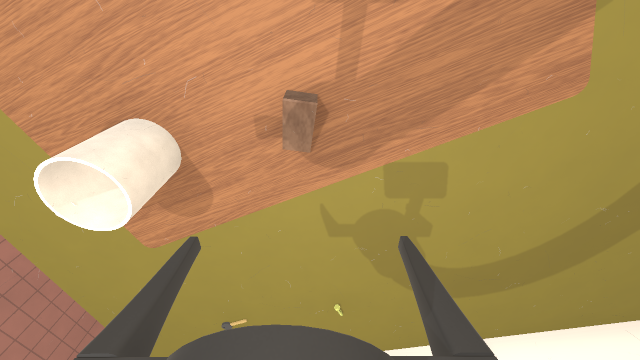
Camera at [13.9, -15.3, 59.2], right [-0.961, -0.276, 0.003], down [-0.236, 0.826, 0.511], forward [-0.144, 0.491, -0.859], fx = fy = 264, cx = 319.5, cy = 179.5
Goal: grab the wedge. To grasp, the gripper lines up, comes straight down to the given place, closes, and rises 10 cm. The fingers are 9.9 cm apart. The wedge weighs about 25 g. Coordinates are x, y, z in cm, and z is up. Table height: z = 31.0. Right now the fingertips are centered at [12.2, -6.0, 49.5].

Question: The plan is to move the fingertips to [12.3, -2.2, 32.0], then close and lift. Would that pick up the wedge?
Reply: No.
